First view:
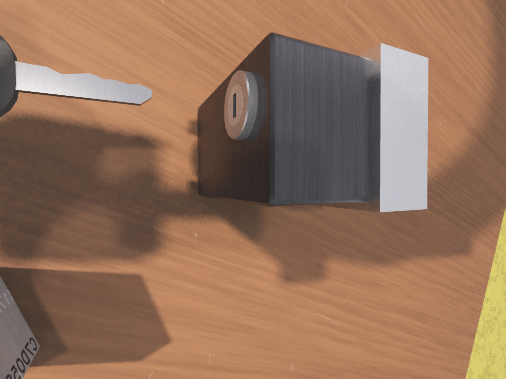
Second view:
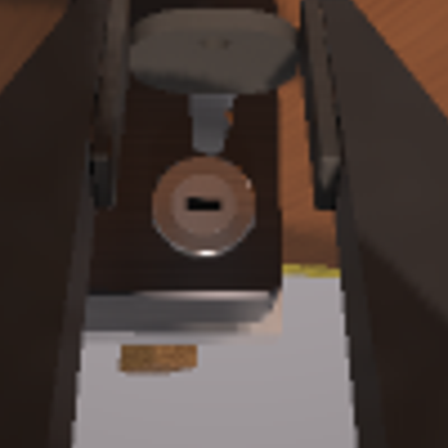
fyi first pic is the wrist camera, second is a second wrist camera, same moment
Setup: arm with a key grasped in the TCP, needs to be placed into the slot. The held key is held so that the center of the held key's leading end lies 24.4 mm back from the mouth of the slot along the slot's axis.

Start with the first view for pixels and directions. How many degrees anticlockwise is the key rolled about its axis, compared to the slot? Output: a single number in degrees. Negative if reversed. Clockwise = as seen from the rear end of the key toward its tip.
0
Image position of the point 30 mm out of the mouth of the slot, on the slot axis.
(130, 92)
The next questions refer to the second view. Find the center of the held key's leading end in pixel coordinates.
(211, 148)
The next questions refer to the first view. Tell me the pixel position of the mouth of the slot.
(234, 105)
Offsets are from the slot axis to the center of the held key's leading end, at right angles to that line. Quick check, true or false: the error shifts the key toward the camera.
False
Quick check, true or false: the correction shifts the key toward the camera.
True
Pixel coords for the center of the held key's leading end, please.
(151, 94)
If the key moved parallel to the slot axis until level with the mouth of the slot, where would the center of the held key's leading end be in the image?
(230, 104)
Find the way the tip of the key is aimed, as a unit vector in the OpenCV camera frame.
[0.90, -0.01, 0.43]
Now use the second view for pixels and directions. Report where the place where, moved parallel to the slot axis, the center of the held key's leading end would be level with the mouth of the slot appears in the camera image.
(210, 185)
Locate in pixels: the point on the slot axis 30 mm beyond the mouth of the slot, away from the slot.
(204, 159)
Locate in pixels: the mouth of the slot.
(203, 204)
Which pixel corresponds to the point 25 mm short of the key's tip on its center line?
(213, 99)
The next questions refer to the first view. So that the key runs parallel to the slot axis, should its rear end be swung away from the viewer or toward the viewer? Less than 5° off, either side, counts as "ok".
ok
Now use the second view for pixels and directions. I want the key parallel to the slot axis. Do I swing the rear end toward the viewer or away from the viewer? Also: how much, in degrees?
0°
